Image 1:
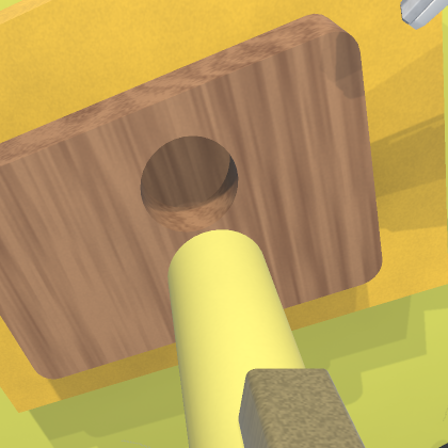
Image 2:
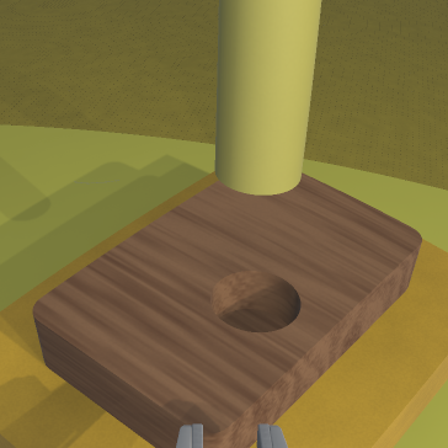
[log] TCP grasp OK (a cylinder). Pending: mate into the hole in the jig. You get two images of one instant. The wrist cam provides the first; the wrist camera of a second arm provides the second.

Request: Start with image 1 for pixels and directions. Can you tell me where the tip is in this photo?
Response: [216, 275]
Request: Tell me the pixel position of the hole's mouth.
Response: [189, 186]
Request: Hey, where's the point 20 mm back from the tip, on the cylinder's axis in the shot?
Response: [230, 332]
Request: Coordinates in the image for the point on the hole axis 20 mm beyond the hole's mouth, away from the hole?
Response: [196, 221]
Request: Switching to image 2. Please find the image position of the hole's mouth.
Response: [255, 300]
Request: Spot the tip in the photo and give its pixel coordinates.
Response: [258, 171]
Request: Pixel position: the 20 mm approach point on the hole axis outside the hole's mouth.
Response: [261, 243]
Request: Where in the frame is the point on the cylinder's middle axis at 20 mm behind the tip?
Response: [263, 96]
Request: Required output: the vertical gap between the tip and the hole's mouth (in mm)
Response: 41.8
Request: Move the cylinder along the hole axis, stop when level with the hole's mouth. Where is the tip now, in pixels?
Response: [247, 299]
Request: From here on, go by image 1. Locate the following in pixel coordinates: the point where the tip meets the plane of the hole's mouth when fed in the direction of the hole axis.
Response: [196, 191]
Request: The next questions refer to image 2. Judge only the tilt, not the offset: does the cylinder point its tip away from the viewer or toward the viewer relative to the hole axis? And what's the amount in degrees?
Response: 0°
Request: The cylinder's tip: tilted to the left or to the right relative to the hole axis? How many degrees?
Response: 0°
